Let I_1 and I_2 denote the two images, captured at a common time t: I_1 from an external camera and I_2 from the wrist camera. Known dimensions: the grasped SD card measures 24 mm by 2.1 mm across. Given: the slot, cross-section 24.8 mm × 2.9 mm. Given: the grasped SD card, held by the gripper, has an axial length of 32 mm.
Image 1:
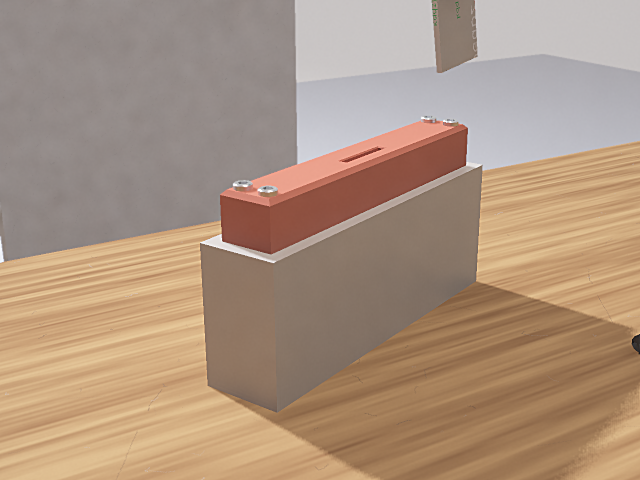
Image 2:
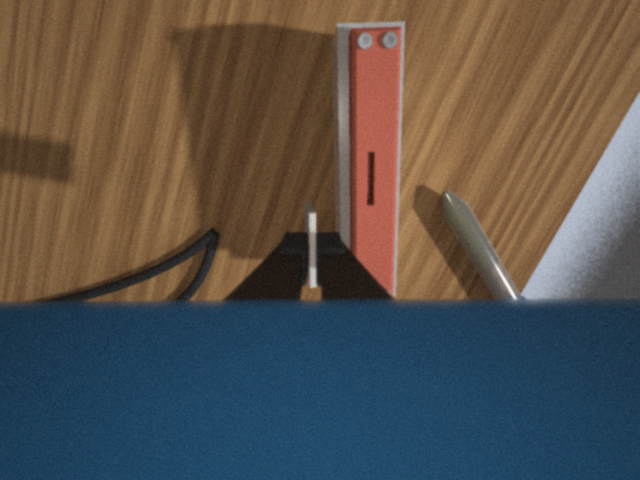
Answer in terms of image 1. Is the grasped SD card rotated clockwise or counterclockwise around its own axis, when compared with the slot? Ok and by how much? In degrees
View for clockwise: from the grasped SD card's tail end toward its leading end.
clockwise, 2°
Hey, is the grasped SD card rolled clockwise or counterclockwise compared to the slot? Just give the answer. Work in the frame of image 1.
clockwise
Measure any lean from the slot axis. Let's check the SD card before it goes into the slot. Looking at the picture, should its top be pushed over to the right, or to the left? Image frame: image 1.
Right
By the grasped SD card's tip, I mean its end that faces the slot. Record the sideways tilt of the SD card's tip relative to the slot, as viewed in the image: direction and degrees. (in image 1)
Right, 6°
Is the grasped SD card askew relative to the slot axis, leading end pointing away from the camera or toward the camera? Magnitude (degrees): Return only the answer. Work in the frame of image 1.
away, 3°
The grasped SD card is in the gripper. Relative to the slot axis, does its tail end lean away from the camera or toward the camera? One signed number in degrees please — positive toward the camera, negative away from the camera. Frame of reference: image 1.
3
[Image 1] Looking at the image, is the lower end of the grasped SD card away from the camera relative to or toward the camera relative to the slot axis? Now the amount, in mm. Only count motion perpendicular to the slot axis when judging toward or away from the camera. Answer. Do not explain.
toward, 3 mm
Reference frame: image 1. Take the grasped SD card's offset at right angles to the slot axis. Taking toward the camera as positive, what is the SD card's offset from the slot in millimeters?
3 mm
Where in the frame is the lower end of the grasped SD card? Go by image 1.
(457, 64)
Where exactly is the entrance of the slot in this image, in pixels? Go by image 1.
(362, 154)
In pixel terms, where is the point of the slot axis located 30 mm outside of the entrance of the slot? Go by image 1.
(363, 71)
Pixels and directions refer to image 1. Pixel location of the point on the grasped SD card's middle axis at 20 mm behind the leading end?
(454, 5)
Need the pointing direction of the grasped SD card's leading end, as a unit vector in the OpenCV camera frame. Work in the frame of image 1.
[0.12, 0.92, 0.38]
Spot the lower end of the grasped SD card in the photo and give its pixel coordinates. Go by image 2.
(307, 231)
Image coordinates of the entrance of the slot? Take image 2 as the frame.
(370, 179)
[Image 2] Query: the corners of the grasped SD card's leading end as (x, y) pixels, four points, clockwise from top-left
(304, 200), (309, 200), (310, 260), (305, 260)
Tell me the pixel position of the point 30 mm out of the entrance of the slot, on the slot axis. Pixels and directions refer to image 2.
(381, 191)
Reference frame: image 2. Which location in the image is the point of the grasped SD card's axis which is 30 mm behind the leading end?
(312, 249)
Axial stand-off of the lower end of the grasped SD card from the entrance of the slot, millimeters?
33 mm
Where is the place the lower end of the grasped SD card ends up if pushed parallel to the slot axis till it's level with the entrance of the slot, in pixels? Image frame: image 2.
(308, 211)
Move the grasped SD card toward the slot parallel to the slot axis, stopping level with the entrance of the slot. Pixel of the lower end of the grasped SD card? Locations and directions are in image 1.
(453, 158)
